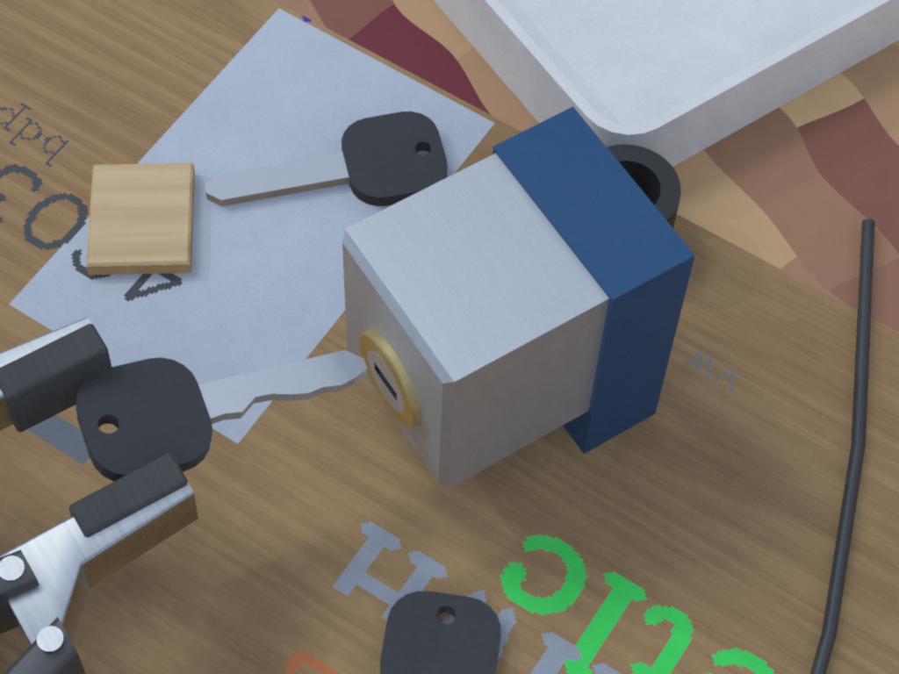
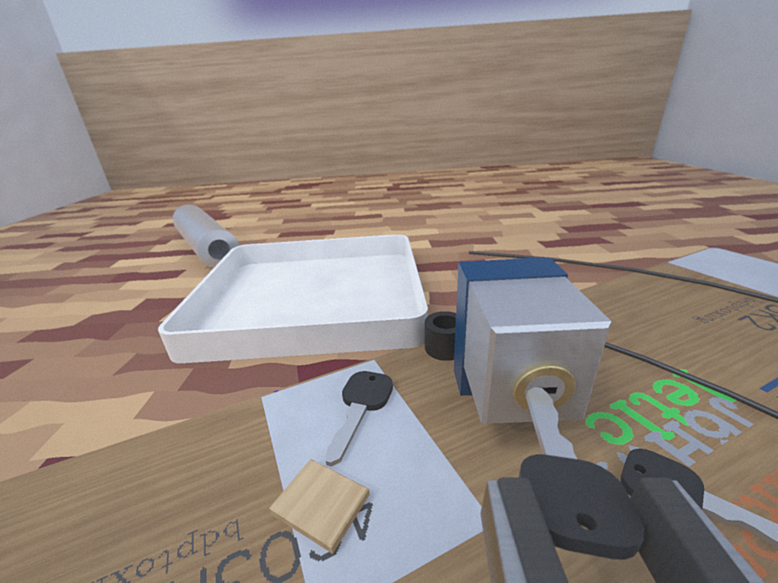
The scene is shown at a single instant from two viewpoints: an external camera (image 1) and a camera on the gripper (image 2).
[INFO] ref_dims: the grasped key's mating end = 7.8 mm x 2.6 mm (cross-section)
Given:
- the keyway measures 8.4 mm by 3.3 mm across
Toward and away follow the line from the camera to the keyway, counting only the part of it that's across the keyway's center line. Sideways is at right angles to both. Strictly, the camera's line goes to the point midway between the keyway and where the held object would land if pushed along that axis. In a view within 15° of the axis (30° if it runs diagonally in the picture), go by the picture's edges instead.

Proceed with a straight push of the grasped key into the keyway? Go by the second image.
No. Swing the grasped key's tail end 5.0 degrees right and 13.1 degrees farther from the camera, pivoting on its leading end. Twist it 3.3 degrees counterclockwise, as seen from its tail end. Move the grasped key 2.2 mm right and 4.0 mm farther from the camera. Then push it straight in.

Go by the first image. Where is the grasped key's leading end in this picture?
[364, 366]

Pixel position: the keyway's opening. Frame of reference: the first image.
[385, 381]

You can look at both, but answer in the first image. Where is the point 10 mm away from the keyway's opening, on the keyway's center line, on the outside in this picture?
[342, 405]

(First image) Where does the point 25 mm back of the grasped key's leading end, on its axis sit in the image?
[243, 395]

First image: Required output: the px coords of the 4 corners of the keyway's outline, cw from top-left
[374, 361], [396, 393], [396, 401], [374, 369]

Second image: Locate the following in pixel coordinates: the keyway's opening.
[544, 390]

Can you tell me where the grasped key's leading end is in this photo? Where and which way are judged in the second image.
[537, 390]

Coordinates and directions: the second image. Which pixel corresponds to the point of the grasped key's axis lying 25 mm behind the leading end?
[554, 441]

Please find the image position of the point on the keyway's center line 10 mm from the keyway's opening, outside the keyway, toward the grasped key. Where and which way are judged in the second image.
[556, 411]

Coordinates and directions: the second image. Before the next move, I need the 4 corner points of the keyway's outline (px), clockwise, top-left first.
[533, 387], [557, 386], [556, 393], [531, 394]

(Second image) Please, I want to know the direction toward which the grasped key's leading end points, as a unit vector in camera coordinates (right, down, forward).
[0.19, -0.33, 0.92]

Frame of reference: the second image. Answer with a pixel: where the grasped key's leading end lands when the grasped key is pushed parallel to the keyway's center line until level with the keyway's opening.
[534, 385]

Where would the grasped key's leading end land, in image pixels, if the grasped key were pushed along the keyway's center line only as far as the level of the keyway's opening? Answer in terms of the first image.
[375, 360]
